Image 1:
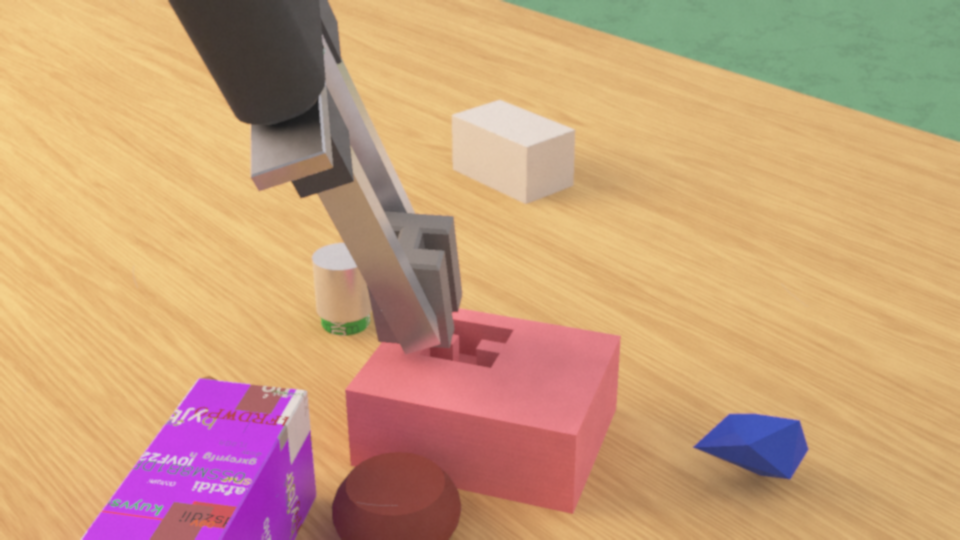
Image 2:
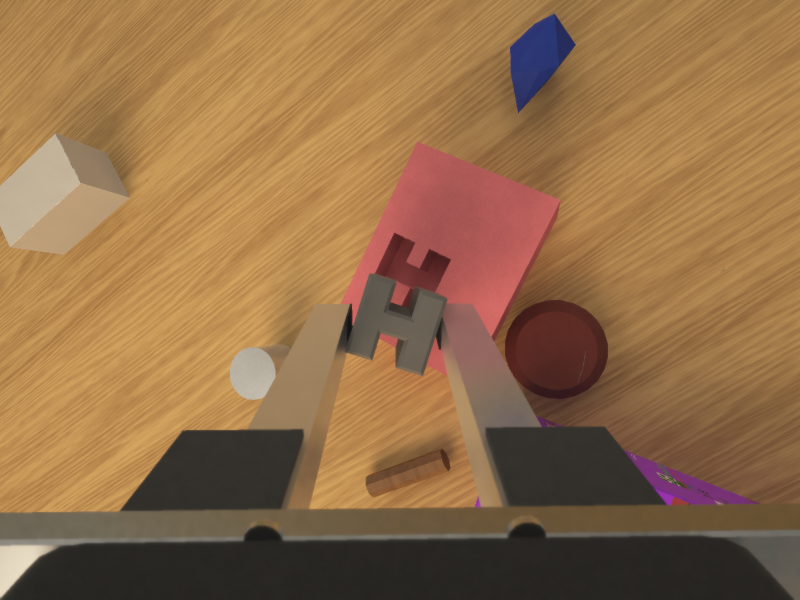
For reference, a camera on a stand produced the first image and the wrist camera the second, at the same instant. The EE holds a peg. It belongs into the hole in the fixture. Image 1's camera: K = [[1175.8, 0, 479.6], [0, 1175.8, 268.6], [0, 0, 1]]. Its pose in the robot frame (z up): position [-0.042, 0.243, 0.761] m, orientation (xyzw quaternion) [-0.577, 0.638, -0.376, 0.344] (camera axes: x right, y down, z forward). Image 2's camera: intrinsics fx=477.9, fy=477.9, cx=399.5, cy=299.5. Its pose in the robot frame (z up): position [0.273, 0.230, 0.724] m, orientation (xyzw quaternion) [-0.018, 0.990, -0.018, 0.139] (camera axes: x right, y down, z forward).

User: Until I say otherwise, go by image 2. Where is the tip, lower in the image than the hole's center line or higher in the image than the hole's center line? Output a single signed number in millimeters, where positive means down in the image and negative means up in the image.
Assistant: +16.8
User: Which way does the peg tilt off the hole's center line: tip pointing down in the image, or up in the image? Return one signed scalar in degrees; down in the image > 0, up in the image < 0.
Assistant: -3
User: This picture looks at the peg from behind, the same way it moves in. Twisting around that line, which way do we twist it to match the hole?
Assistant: Clockwise.
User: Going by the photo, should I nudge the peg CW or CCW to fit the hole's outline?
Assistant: Nudge it 9° CW.
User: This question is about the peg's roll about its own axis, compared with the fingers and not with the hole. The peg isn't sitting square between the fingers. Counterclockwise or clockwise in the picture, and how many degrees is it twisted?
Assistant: Clockwise, 18°
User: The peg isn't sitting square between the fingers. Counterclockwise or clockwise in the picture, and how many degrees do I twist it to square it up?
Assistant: Counterclockwise, 18°
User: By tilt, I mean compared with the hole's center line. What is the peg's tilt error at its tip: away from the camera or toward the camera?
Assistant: The tip is off by 17° away from the camera.
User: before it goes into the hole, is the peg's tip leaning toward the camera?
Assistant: no
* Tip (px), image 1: (421, 320)
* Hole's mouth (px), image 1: (467, 342)
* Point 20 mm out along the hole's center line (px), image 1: (466, 295)
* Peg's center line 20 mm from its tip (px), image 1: (415, 282)
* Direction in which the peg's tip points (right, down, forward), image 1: [0.07, 0.69, 0.72]
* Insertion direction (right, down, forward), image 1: [0.01, 0.88, 0.48]
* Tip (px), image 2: (395, 313)
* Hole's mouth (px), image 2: (408, 275)
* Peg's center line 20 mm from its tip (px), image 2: (395, 318)
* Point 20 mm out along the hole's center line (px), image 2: (394, 270)
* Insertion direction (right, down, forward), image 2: [0.27, 0.04, 0.96]
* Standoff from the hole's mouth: 9.4 mm
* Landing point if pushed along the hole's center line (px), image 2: (401, 314)
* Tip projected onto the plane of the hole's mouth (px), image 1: (422, 341)
